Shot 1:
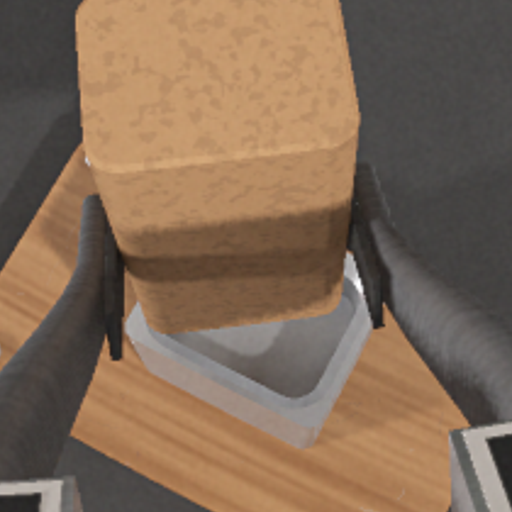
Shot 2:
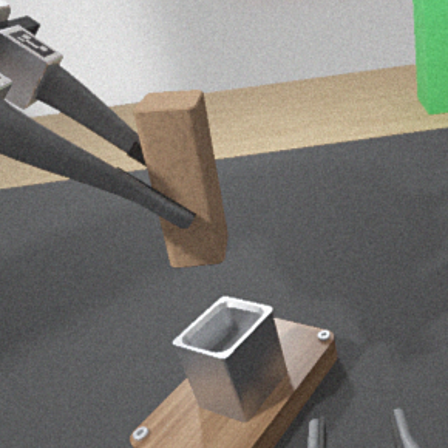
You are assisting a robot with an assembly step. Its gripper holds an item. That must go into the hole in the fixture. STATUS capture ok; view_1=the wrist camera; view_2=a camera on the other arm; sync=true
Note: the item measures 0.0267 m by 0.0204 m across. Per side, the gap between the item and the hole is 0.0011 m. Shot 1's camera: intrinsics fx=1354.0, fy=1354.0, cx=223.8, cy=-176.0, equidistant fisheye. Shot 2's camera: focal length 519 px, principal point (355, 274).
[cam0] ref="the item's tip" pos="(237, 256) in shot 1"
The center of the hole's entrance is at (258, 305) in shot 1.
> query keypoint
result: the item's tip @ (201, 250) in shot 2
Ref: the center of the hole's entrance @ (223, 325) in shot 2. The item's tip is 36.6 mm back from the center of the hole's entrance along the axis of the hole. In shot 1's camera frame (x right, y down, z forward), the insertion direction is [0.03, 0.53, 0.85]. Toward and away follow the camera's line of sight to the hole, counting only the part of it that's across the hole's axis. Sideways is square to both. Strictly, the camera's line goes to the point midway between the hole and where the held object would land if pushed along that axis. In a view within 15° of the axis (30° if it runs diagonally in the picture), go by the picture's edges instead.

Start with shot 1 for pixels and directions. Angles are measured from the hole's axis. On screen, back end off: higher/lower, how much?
Higher, 5°
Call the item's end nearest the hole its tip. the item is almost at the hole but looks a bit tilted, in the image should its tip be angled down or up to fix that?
its tip should be angled up.
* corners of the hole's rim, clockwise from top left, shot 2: (181, 340), (224, 301), (263, 310), (223, 352)
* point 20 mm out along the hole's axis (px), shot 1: (257, 279)
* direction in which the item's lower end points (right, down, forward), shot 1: [0.05, 0.60, 0.80]
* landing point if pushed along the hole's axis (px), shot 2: (224, 321)
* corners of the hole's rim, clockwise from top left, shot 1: (213, 208), (369, 284), (306, 405), (147, 324)
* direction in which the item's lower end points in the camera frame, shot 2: [0.02, 0.85, 0.53]
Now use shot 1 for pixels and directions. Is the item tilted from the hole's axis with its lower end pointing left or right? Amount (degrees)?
1 deg right
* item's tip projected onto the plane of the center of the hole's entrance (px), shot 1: (242, 307)
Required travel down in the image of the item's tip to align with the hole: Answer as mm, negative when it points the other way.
-0.3
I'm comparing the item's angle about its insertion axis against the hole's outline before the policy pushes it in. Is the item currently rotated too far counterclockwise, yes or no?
Yes.
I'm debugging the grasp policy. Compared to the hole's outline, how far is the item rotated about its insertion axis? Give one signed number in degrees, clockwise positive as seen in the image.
-35°
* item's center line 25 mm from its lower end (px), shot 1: (228, 190)
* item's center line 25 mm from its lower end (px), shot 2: (189, 191)
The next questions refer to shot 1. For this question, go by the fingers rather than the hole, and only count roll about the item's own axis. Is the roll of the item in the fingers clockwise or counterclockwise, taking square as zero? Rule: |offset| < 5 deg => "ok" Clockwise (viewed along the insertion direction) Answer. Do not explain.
ok
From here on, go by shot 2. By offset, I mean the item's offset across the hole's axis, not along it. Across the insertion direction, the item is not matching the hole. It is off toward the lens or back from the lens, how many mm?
Back from the lens, 2.7 mm.
